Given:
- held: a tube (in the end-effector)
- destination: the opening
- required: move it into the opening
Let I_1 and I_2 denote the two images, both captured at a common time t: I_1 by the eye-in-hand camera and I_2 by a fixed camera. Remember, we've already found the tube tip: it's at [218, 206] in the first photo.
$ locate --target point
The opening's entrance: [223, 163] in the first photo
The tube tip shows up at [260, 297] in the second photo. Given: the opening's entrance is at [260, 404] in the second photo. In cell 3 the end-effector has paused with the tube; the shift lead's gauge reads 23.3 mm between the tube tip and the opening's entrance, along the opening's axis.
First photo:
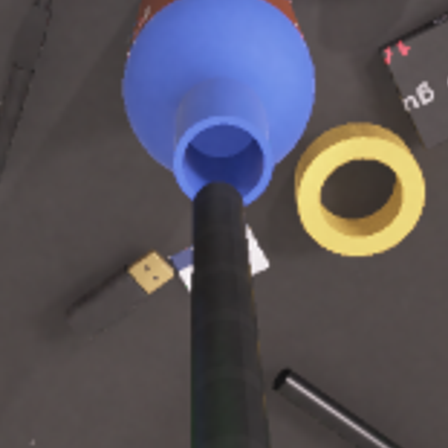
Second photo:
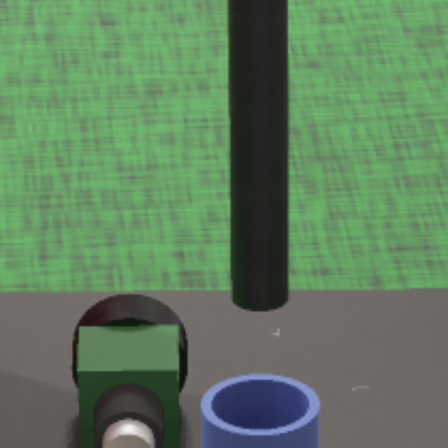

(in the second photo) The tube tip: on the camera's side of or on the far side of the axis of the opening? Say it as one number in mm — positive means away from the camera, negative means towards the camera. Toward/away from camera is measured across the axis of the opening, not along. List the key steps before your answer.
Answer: The second photo: leading end at [260, 297], opening at [260, 404]
The first photo: leading end at [218, 206], opening at [223, 163]
Let g be the gap along the axis, d the offset away from the second photo's camera, and s the offset to the right in the second photo
s ≈ 0.1 mm
In the second photo it looks 19.1 mm out along the axis: 0.86 g + 0.51 d = 19.1
In the first photo it looks -1.6 mm across the axis (right is positive): 0.98 d + 0.17 s = -1.6
Solving: g = 23.2 mm, d = -1.6 mm
Final answer: -1.6
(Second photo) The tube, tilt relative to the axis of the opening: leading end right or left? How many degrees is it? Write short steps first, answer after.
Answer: Leading end at [260, 297]
50 mm back along its center line: [258, 42]
If it were straight, that would be at [258, 42]
The difference has a component of 0.4 px left
At about 5.85 px/mm, that's 0.4 / 5.85 = 0.1 mm
Its tail end leans asin(0.1 / 50) = 0° that way
Final answer: 0 degrees
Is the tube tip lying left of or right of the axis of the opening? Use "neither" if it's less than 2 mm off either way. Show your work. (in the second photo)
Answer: Leading end at [260, 297], opening at [260, 404]
Gap along the axis ≈ 23.3 mm
Pushed straight in, it lands at [260, 409]
Its miss has a component of 0.6 px right
Scale that way ≈ 5.49 px/mm
Offset = 0.6 / 5.49 = 0.1 mm
Final answer: neither
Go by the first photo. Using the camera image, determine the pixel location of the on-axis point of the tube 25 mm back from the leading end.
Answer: [220, 259]
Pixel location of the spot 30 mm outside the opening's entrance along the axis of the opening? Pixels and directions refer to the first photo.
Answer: [226, 216]
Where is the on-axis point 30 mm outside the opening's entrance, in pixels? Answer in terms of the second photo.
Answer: [259, 259]
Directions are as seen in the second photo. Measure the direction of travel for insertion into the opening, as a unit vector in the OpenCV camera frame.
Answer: [-0.02, 0.86, 0.51]
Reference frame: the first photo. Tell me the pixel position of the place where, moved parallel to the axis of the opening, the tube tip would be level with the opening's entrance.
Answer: [216, 166]
